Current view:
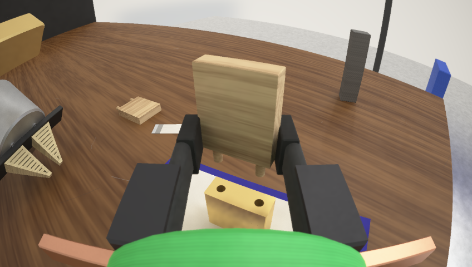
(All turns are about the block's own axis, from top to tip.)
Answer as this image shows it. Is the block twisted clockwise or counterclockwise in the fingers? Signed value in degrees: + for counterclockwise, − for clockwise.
-26
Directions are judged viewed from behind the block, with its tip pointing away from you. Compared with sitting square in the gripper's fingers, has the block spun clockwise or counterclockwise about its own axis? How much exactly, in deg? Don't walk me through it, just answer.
Clockwise, 26 degrees
